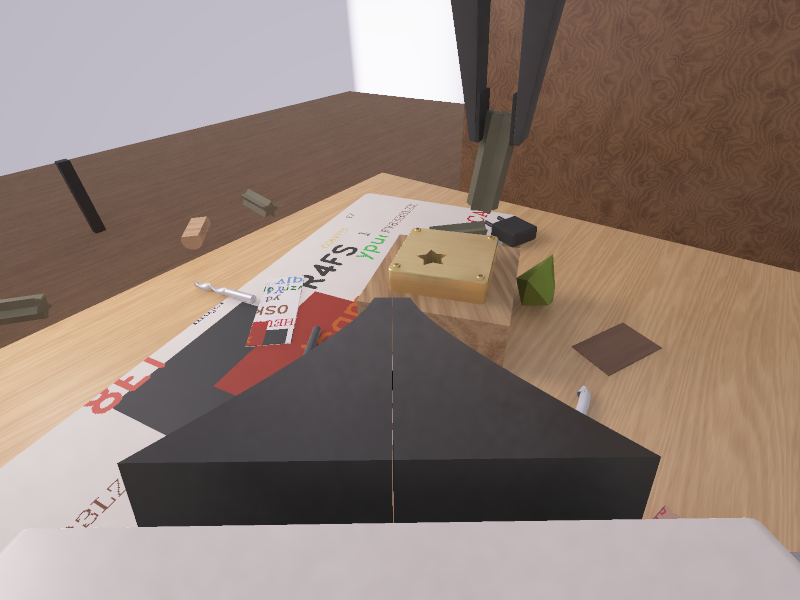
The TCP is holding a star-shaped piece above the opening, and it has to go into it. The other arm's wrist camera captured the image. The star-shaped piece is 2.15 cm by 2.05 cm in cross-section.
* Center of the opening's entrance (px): x=432, y=257
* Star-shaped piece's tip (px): x=481, y=208
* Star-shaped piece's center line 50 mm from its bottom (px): x=500, y=130
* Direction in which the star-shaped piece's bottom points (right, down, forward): [-0.12, 0.83, 0.55]
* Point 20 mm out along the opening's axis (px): x=432, y=232
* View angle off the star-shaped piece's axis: 71 deg
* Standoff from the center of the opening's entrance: 33 mm
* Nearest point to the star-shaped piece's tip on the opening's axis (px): x=432, y=214
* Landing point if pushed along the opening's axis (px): x=477, y=250
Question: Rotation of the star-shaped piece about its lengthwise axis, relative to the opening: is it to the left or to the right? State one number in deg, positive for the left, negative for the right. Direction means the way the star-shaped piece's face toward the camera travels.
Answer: 15
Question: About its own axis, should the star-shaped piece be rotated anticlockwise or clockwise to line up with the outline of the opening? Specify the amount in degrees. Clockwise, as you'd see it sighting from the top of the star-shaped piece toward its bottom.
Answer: Anticlockwise, 15 deg
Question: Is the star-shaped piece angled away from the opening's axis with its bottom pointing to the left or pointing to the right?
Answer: Left
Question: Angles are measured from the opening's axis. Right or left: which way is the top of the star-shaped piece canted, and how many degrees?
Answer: Right, 8 degrees
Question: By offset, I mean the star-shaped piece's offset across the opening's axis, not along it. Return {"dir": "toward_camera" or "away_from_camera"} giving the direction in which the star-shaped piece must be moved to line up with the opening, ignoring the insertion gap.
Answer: {"dir": "toward_camera"}
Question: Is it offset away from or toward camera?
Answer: Away
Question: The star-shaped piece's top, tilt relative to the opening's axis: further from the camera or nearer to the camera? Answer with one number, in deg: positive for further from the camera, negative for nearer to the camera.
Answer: 5
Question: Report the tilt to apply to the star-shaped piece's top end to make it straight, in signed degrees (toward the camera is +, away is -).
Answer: +5°
